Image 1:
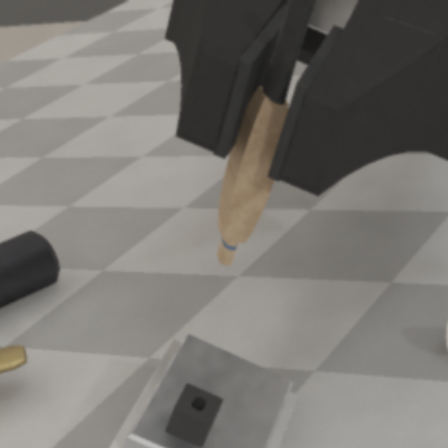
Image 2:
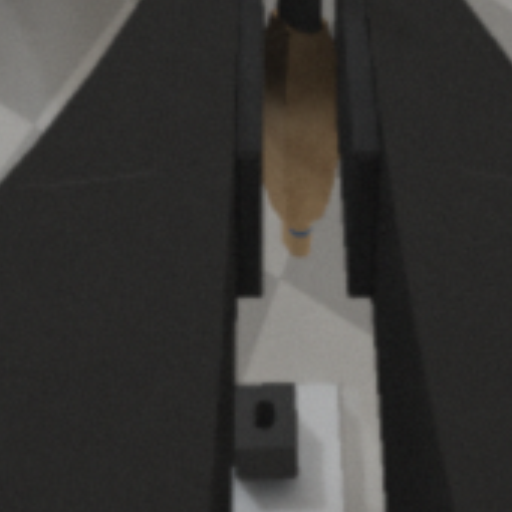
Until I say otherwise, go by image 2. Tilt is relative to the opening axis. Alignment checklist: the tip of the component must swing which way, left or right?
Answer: right
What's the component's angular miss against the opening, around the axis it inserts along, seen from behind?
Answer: 27 degrees counterclockwise
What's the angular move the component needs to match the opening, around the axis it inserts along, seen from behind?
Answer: 27 degrees clockwise
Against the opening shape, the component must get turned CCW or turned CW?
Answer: CW
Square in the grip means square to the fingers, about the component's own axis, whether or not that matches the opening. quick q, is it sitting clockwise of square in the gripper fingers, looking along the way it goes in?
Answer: no
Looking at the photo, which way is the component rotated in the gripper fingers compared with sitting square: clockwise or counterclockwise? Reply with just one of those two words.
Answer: counterclockwise
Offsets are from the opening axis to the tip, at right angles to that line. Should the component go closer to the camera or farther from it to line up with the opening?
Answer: Farther
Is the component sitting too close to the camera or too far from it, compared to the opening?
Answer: Too close
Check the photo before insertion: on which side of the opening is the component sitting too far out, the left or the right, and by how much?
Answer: The right, 5 mm
